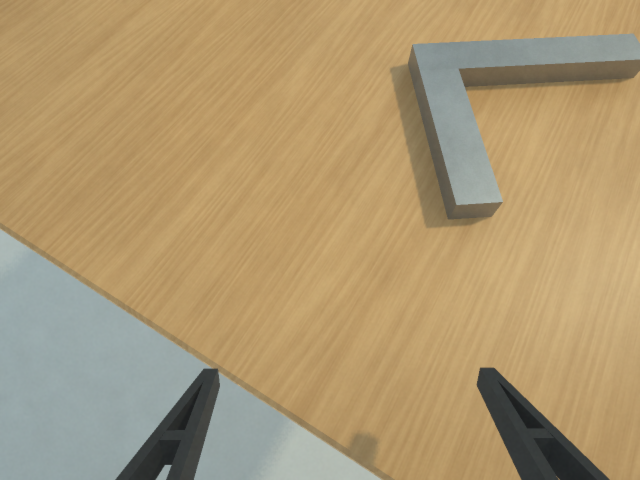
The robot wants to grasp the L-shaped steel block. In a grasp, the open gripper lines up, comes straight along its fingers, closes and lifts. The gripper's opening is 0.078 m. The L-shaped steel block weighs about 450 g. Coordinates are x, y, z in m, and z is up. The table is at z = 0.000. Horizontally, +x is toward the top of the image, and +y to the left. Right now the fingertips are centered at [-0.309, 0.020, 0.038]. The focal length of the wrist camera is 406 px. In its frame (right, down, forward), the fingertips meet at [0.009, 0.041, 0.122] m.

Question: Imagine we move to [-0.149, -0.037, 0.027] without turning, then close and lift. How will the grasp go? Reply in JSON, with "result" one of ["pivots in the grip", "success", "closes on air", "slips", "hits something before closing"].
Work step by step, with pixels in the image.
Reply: Open fingertips: [373, 48] and [527, 49]
Their height above the table: 0.027 m
Way in: clear.
Between the pads: nothing. They close 0.015 m to the side of it.
Answer: {"result": "closes on air"}
